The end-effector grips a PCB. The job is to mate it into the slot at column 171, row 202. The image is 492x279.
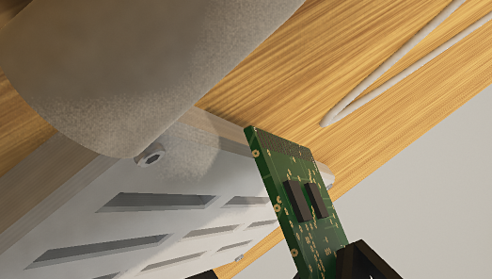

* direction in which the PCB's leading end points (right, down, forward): [-0.39, -0.89, 0.22]
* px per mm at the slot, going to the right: 5.4
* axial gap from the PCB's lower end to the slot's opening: 3.1 mm
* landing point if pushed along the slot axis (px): (273, 128)
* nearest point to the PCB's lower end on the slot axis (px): (180, 215)
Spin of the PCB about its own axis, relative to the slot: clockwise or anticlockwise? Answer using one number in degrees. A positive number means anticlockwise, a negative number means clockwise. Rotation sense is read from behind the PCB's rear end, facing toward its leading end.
3
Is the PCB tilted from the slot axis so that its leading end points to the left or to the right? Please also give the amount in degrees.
14° right
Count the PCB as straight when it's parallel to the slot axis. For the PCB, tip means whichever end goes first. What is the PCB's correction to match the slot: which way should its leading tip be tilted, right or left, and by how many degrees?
Left, 14 degrees
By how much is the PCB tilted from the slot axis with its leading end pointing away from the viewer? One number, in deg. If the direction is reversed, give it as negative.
-3
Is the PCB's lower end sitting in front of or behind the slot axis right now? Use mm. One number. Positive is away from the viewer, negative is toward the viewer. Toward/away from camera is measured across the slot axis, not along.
-2.3
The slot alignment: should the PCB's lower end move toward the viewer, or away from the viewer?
away
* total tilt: 14°
